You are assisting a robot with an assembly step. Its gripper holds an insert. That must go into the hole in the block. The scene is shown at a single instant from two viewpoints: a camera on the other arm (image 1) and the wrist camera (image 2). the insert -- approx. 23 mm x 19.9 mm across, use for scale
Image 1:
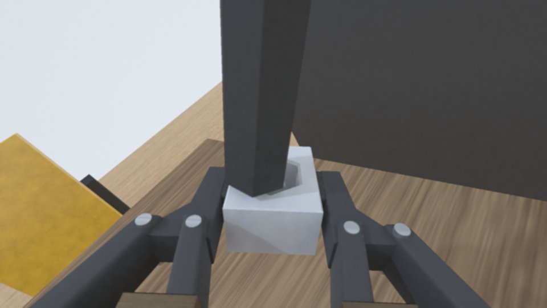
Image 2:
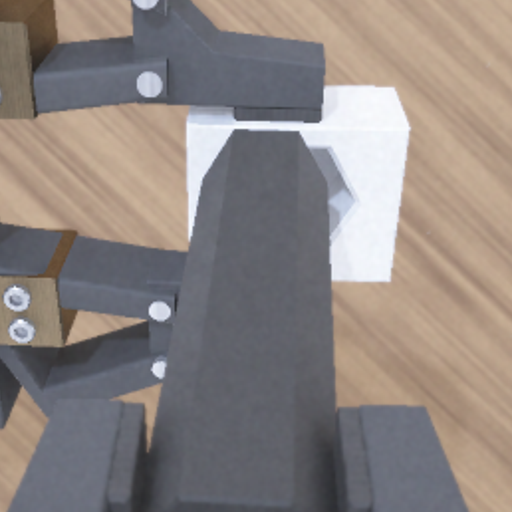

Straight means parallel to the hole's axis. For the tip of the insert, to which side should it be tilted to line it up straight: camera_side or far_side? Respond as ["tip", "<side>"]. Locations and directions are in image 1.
["tip", "camera_side"]
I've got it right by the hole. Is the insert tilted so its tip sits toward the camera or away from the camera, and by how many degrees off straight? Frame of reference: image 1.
Tip away from the camera, 3°
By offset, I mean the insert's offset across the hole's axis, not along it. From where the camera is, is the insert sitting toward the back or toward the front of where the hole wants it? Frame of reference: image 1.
front
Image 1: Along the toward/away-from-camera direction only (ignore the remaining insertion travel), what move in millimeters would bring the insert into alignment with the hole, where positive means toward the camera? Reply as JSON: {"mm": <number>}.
{"mm": -5.0}
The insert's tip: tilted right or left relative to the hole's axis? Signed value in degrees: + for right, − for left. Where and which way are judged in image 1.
-3
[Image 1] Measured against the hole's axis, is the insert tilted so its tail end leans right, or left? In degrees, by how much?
3° right
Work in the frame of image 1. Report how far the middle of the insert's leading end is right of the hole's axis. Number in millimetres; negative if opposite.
-5.9
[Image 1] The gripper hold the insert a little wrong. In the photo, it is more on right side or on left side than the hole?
Left side
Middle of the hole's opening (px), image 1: (271, 172)
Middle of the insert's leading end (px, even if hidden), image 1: (255, 175)
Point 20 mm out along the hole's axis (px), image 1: (272, 125)
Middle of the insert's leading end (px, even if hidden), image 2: (264, 179)
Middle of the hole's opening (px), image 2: (292, 202)
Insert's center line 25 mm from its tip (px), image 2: (259, 253)
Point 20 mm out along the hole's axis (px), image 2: (296, 254)
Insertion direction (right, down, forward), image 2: [0.03, -0.57, 0.82]
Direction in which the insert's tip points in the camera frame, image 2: [0.07, -0.62, 0.78]
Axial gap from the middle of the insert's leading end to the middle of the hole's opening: 2.2 mm
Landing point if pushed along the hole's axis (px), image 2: (264, 174)
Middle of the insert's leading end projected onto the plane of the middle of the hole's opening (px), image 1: (255, 180)
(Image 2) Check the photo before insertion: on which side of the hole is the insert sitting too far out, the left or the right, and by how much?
The left, 4.8 mm
